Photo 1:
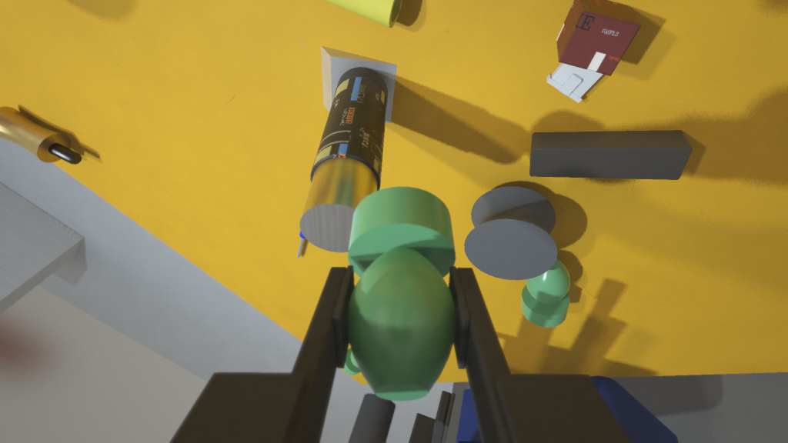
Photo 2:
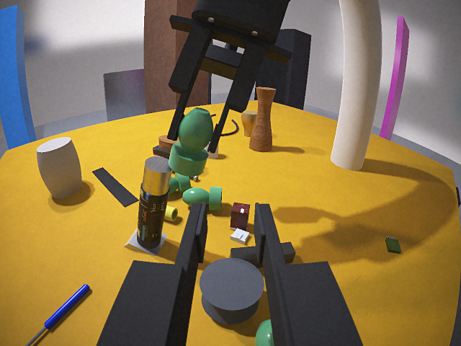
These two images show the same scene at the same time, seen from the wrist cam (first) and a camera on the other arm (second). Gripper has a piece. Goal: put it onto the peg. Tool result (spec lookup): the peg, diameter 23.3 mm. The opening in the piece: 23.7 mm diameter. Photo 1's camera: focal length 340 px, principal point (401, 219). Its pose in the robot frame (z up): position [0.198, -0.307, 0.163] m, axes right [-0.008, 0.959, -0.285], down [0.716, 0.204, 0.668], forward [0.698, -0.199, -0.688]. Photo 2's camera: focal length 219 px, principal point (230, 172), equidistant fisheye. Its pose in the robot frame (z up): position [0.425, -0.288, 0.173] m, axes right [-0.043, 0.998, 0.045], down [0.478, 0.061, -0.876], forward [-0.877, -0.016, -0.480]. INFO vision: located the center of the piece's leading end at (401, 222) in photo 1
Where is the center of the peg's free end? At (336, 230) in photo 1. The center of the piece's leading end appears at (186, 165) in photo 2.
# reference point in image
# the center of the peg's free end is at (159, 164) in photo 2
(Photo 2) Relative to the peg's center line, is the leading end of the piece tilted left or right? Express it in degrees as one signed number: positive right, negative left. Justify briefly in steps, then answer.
Leading end at (186, 165)
30 mm back along its center line: (195, 132)
If it were straight, that would be at (195, 132)
The difference has a component of 0.2 px right
At about 1.34 px/mm, that's 0.2 / 1.34 = 0.1 mm
Its rear end leans asin(0.1 / 30) = 0° that way
Final answer: 0
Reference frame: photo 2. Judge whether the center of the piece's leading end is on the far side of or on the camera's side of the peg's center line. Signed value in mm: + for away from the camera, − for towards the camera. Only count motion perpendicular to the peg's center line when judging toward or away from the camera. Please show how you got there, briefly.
Photo 2: leading end at (186, 165), peg at (159, 164)
Photo 1: leading end at (401, 222), peg at (336, 230)
Let g be the gap along the axis, d the offset away from photo 2's camera, and s the offset to the right in photo 2
s ≈ 21.6 mm
In photo 2 it looks 2.4 mm out along the axis: 0.84 g + 0.54 d - 0.04 s = 2.4
In photo 1 it looks -5.6 mm out along the axis: 0.75 g - 0.6 d - 0.27 s = -5.6
Solving: g = 2.3 mm, d = 2.5 mm
Final answer: 2.5
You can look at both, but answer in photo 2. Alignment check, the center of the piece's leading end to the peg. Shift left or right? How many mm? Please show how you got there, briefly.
Leading end at (186, 165), peg at (159, 164)
Gap along the axis ≈ 2.3 mm
Pushed straight on, it lands at (185, 168)
Its miss has a component of 26.7 px right
Scale that way ≈ 1.23 px/mm
Offset = 26.7 / 1.23 = 21.7 mm
Final answer: left, 21.7 mm
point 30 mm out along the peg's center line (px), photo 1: (320, 315)
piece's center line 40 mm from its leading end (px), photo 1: (401, 354)
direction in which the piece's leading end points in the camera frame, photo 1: [0.00, -0.72, 0.69]
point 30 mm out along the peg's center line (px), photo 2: (165, 129)
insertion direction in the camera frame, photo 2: [-0.32, 0.81, 0.49]
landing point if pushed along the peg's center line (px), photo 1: (401, 217)
